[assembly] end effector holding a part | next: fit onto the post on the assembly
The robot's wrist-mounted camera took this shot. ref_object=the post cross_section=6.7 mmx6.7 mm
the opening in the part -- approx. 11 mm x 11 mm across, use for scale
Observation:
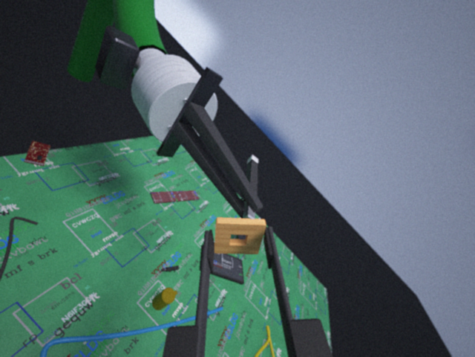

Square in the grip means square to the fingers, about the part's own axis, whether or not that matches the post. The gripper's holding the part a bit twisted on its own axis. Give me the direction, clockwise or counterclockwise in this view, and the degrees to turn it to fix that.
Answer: Counterclockwise, 8°
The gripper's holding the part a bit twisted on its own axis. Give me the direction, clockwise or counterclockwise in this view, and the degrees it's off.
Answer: Clockwise, 8°
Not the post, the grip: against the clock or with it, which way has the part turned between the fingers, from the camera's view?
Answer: with
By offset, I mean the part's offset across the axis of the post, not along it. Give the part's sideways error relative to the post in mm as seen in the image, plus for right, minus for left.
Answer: -6.5 mm
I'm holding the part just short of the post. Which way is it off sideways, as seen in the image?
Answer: Left.
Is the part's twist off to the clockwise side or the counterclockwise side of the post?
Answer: counterclockwise
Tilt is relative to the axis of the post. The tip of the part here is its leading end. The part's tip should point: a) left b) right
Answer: b
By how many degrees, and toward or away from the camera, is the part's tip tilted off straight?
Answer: 7 degrees, toward the camera.
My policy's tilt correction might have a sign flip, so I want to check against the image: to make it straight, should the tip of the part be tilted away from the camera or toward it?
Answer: The tip should be tilted away from the camera.
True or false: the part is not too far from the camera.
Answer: True
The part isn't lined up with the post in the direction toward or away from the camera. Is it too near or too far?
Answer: Too near
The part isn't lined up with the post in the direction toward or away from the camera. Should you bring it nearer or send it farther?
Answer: Farther
